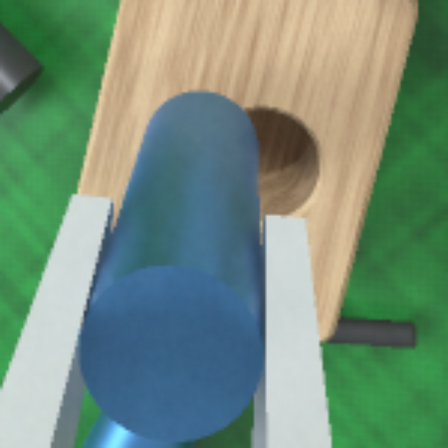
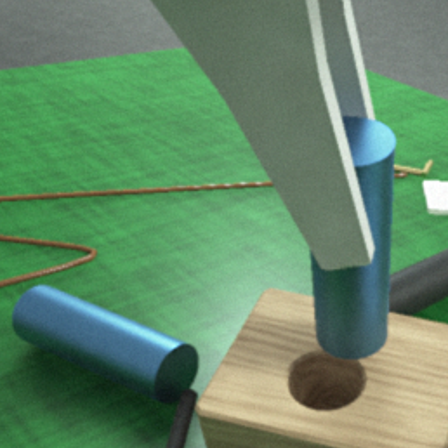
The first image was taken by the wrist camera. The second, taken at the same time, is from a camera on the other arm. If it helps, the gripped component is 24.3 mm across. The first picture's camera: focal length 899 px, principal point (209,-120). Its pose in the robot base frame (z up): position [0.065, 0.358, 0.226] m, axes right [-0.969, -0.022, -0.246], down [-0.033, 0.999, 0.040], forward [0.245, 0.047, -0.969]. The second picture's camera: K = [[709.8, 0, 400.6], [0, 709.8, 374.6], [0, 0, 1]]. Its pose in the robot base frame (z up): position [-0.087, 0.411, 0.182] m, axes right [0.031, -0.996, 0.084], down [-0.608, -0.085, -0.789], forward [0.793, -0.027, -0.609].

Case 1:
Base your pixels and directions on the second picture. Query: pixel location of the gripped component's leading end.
(351,333)

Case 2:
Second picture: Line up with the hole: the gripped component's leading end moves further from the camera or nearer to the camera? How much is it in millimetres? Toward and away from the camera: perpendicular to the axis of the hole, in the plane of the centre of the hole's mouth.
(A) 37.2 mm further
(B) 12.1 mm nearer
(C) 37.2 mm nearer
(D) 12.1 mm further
B

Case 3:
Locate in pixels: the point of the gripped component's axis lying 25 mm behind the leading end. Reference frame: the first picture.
(193,198)

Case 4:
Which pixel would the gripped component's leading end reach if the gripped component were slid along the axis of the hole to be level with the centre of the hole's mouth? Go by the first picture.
(203,130)

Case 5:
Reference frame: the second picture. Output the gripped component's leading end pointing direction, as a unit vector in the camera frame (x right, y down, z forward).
[-0.04, 0.65, 0.76]

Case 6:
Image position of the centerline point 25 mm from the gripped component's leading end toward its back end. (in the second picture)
(351,277)

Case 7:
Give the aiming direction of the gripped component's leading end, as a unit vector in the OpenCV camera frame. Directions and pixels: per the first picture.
[0.04, -0.08, 1.00]

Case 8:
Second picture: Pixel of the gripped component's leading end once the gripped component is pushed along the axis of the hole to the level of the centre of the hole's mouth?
(352,352)

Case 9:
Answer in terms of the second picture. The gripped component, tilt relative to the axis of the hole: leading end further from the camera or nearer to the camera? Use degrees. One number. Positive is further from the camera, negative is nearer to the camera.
1

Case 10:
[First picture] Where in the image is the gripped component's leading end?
(200,146)

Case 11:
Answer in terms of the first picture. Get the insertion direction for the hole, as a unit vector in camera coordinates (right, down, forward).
[0.06, -0.09, 0.99]

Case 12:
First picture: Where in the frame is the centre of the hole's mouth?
(262,167)

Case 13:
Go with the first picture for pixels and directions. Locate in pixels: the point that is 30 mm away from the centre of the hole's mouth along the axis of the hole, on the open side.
(262,231)

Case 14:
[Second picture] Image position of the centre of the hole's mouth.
(325,379)

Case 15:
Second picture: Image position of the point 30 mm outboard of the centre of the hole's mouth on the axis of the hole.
(321,314)

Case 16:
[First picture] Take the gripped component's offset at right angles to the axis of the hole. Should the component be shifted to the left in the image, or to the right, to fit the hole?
It should be shifted to the right.

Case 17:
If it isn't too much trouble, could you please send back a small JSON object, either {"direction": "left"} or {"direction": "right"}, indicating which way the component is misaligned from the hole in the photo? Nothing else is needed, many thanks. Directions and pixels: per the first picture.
{"direction": "left"}
